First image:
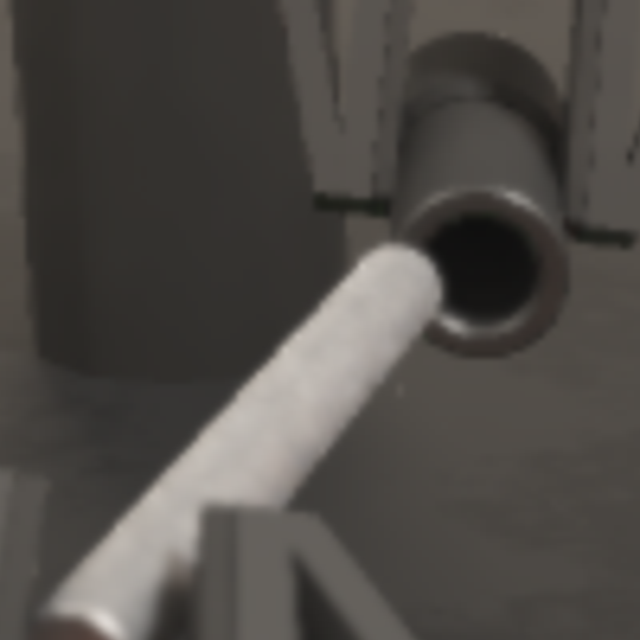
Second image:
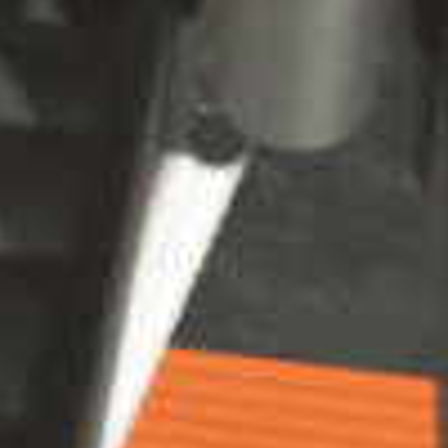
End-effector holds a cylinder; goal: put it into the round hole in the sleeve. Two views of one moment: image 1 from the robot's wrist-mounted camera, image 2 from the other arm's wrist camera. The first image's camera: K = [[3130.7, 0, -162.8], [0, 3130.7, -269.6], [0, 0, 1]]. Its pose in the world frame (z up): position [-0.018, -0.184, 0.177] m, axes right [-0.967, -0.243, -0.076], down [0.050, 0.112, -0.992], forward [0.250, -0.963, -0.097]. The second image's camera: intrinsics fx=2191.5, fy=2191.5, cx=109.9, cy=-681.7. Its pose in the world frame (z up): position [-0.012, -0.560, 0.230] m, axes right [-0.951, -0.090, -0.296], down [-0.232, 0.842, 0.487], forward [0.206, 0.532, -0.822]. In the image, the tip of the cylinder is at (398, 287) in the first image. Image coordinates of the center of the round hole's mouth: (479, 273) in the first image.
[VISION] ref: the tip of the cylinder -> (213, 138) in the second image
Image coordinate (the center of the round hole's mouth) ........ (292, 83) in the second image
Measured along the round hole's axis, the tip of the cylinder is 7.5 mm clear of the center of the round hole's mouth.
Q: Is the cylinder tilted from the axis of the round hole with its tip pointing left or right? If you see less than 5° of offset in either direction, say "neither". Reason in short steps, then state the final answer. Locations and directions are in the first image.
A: Tip at (398, 287)
50 mm back along its center line: (211, 505)
If it were straight, that would be at (390, 545)
The difference has a component of 179.3 px left
At about 17.63 px/mm, that's 179.3 / 17.63 = 10.2 mm
Its rear end leans asin(10.2 / 50) = 12° that way, so its tip points right
Final answer: right
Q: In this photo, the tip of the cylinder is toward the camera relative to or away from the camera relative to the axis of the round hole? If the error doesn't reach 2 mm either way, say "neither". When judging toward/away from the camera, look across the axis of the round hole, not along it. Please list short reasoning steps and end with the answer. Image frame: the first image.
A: The first image: tip at (398, 287), round hole at (479, 273)
The second image: tip at (213, 138), round hole at (292, 83)
Let g be the gap along the axis, d the offset away from the first image's camera, and s the offset to the right in the first image
s ≈ -5.8 mm
In the first image it looks 0.9 mm out along the axis: 0.29 g + 0.96 d + 0.04 s = 0.9
In the second image it looks 5.2 mm out along the axis: 0.63 g - 0.77 d + 0.07 s = 5.2
Solving: g = 7.6 mm, d = -1.1 mm
Final answer: neither
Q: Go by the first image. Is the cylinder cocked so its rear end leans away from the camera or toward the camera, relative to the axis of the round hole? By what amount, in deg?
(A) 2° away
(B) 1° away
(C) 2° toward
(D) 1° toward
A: C
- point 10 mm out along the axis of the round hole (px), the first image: (481, 314)
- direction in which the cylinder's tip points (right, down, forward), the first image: [0.38, -0.09, 0.92]
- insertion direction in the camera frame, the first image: [0.18, -0.12, 0.98]
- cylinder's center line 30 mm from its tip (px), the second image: (126, 345)
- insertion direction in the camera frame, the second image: [0.03, -0.85, -0.53]
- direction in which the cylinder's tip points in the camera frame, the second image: [0.23, -0.81, -0.53]
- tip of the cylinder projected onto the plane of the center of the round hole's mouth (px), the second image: (218, 77)
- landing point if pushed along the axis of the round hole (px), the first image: (399, 258)
